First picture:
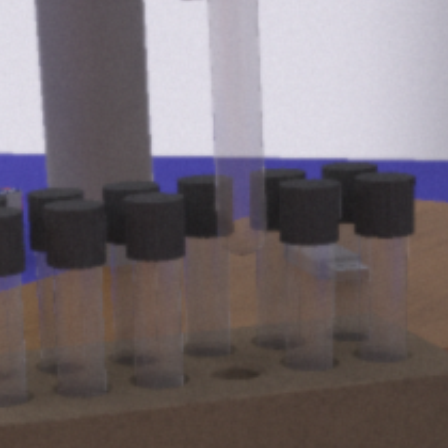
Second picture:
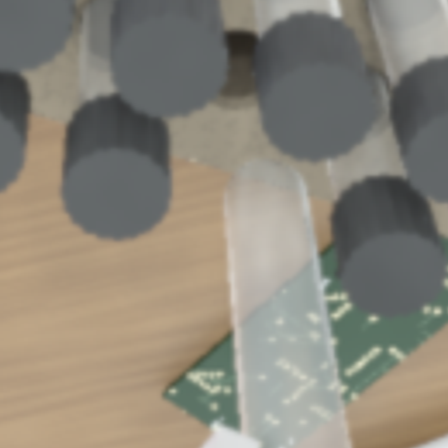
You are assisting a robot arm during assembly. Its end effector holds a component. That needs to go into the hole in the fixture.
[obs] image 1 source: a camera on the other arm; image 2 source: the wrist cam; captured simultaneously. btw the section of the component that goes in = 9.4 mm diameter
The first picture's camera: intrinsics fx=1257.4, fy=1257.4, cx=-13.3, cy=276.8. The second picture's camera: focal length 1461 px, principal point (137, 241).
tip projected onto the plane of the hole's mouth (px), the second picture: (248, 76)
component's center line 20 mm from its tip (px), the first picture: (238, 154)
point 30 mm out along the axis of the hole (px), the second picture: (253, 198)
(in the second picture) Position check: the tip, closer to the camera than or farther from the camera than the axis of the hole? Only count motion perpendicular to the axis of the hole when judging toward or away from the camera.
farther
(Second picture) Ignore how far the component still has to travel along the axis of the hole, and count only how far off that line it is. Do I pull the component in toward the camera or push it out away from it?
Pull it in toward the camera, 1.4 mm.
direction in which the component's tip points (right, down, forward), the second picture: [0.01, -0.56, 0.83]
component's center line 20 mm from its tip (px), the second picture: (275, 279)
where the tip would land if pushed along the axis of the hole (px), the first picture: (244, 370)
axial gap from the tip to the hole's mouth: 24.2 mm
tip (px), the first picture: (243, 254)
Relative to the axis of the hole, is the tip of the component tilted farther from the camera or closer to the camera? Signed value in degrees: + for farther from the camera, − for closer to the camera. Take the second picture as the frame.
2
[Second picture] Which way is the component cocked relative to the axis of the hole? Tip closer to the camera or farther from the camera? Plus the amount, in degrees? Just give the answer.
2° farther
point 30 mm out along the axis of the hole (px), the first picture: (233, 226)
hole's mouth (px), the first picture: (235, 370)
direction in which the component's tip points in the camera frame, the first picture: [0.08, 0.97, 0.21]
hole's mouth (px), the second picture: (237, 68)
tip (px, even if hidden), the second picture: (262, 179)
